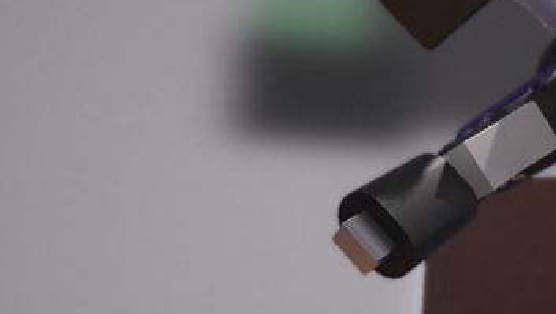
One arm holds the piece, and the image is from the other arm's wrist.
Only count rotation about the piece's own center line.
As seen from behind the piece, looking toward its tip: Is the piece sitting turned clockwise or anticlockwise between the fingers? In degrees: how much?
14.3° clockwise
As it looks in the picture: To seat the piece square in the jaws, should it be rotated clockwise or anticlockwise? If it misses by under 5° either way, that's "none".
Clockwise
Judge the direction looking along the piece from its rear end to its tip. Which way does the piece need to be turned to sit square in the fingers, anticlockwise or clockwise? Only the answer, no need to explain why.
Anticlockwise
